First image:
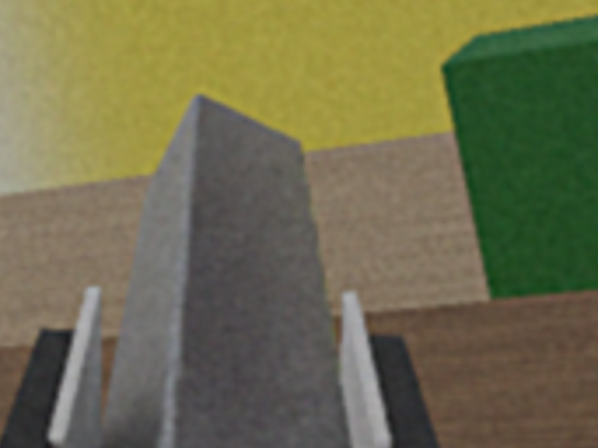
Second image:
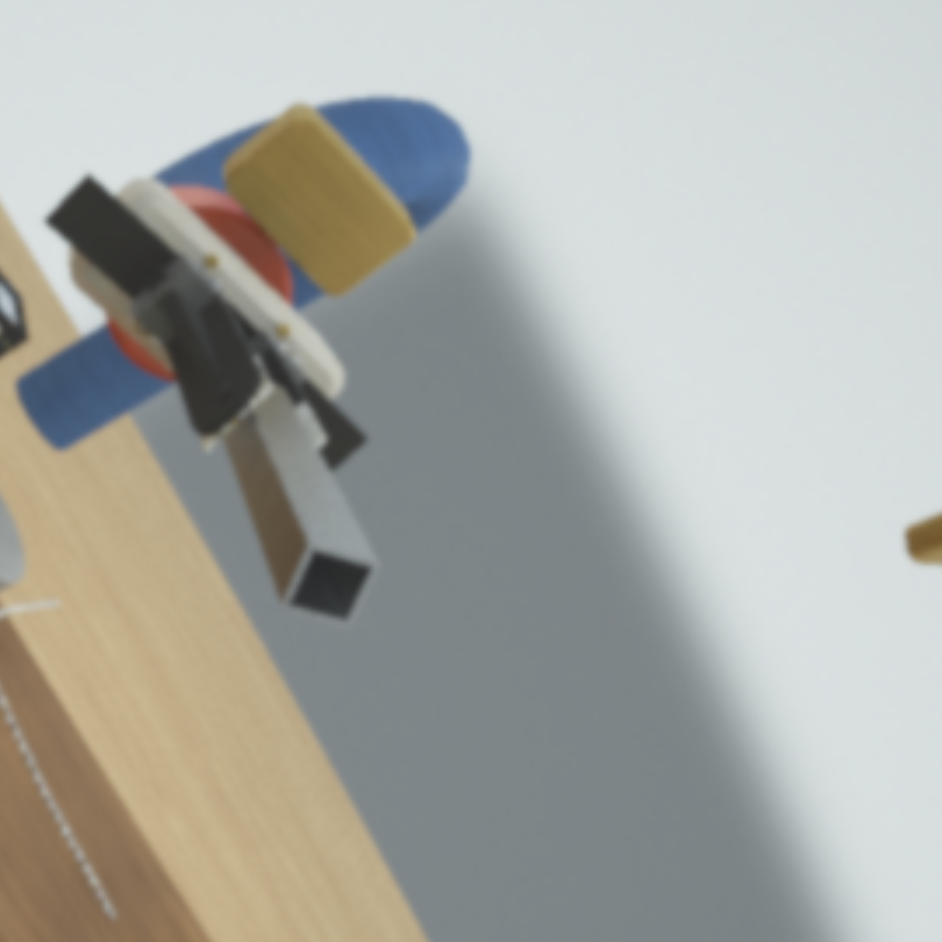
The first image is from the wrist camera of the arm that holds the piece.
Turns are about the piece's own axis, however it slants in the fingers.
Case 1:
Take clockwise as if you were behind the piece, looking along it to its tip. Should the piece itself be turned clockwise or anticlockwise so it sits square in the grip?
Anticlockwise
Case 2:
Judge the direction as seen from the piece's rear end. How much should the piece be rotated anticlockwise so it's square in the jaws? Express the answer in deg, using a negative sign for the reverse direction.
26
